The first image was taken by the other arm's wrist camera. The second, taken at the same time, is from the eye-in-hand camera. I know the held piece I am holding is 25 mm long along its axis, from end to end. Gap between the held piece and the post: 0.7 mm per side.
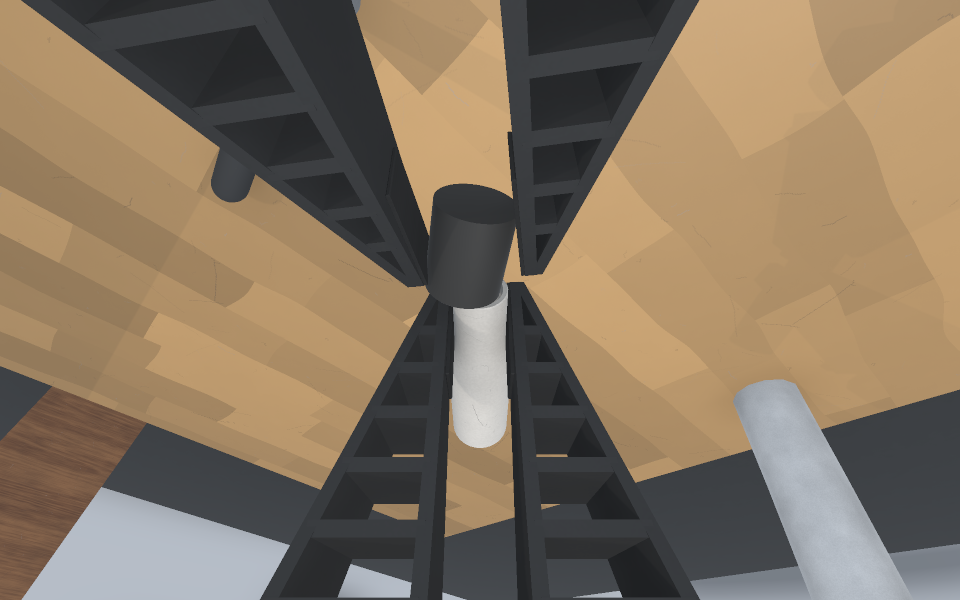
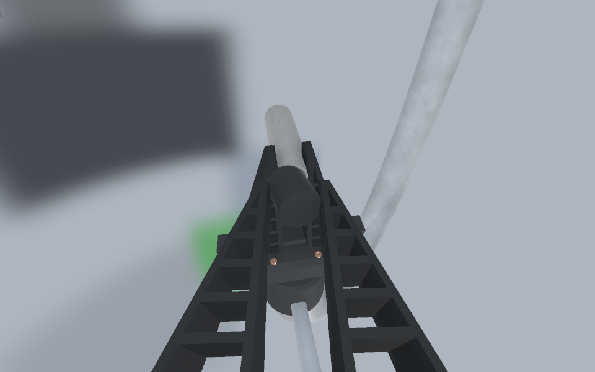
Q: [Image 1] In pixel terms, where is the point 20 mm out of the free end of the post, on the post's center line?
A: [479, 230]

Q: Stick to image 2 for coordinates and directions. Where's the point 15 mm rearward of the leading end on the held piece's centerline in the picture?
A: [294, 197]

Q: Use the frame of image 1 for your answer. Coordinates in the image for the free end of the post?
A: [479, 288]

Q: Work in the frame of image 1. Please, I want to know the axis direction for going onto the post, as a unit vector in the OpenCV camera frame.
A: [0.00, 0.71, 0.71]

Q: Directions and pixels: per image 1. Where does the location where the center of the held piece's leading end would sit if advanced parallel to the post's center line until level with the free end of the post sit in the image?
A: [462, 290]

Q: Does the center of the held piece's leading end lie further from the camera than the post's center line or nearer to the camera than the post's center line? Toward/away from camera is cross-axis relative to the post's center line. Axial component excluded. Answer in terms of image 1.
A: Nearer

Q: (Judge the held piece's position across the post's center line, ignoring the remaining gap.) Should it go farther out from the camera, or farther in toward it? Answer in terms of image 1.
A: Farther out from the camera, 1 mm.

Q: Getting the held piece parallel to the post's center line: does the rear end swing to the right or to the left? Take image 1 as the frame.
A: Left

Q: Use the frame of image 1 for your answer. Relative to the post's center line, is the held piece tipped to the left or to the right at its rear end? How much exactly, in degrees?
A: 9.5 degrees right

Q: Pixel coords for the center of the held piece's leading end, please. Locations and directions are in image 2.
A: [285, 182]

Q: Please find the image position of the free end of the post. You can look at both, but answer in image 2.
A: [293, 177]

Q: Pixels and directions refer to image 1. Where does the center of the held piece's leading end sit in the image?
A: [462, 285]

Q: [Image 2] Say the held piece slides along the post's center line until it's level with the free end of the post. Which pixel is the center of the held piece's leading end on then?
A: [285, 180]

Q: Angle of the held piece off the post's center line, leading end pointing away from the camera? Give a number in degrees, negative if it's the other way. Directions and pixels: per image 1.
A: -6.3

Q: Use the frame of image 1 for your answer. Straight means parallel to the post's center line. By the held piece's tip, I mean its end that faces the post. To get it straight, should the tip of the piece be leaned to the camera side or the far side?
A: Lean it 6.3° to the far side.

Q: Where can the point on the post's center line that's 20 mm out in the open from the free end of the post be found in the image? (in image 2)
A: [300, 202]

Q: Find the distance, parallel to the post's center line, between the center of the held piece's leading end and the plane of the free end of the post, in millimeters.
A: 2 mm

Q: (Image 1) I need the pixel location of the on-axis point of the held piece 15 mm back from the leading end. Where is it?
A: [470, 238]
